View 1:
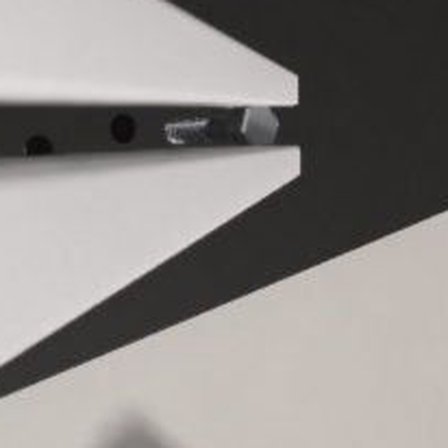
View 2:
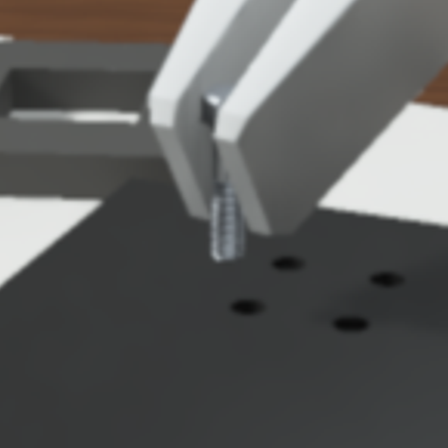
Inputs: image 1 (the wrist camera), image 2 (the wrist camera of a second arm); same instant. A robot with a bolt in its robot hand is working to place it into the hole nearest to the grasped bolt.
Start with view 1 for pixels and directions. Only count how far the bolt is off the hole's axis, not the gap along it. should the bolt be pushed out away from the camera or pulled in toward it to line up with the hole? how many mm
pulled in toward the camera, 3 mm
